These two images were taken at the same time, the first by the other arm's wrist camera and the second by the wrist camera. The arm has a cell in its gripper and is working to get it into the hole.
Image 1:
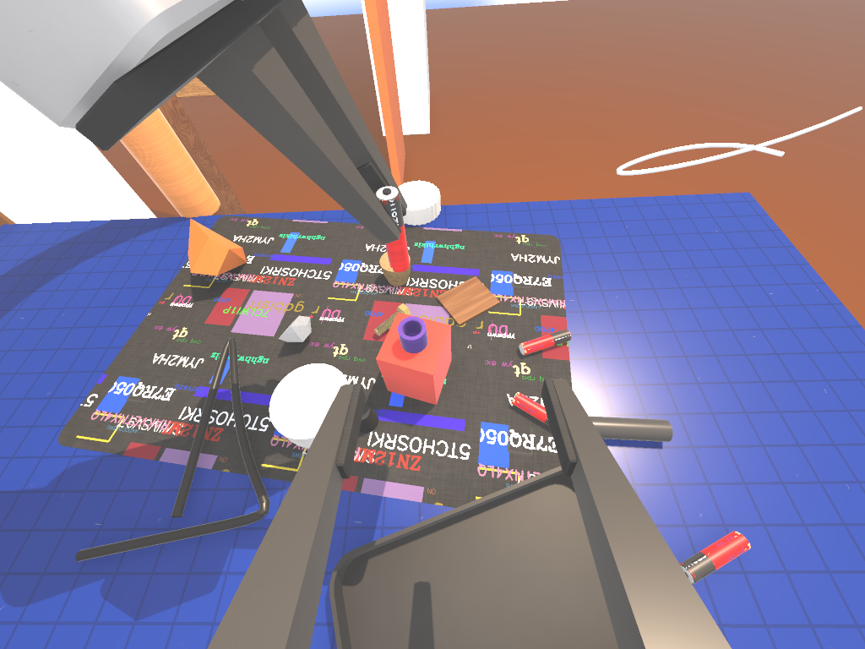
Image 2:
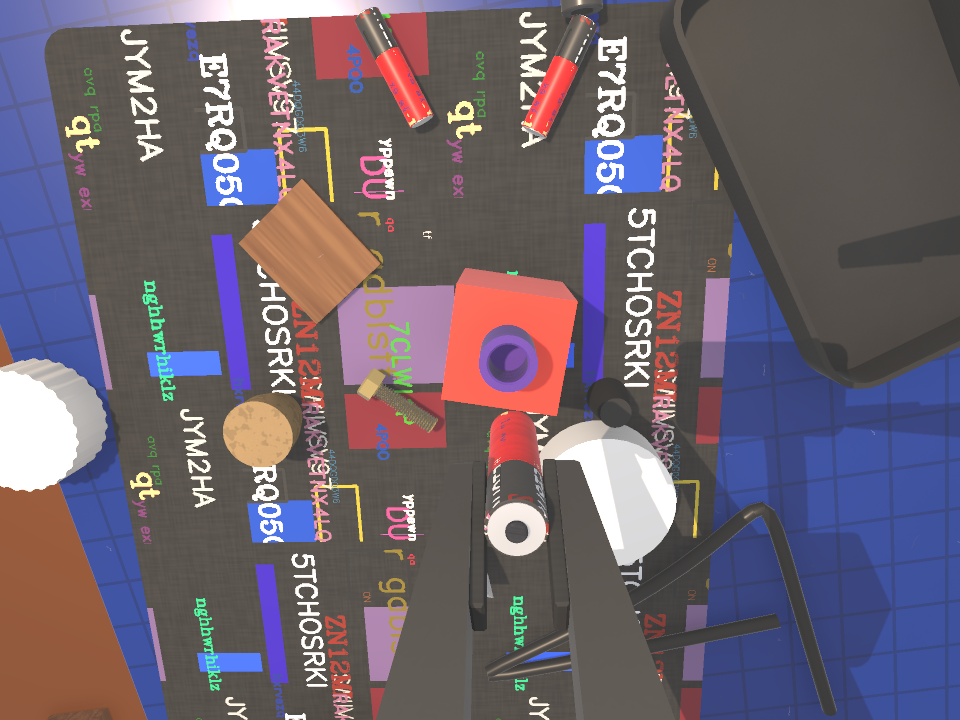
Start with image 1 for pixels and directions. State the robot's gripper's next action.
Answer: It's lined up and straight, so slide it straight in.
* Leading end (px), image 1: [400, 265]
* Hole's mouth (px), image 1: [411, 328]
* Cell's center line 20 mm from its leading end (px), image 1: [394, 236]
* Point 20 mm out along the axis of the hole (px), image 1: [408, 310]
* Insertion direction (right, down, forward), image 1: [0.05, 0.56, 0.83]
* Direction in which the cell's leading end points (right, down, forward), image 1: [0.05, 0.57, 0.82]
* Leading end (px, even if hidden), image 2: [513, 431]
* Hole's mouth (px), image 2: [508, 364]
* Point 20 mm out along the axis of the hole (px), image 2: [509, 381]
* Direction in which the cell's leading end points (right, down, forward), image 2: [0.04, -0.25, 0.97]
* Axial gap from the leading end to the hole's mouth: 60.3 mm
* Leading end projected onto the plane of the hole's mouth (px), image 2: [509, 365]
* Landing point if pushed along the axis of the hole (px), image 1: [411, 328]
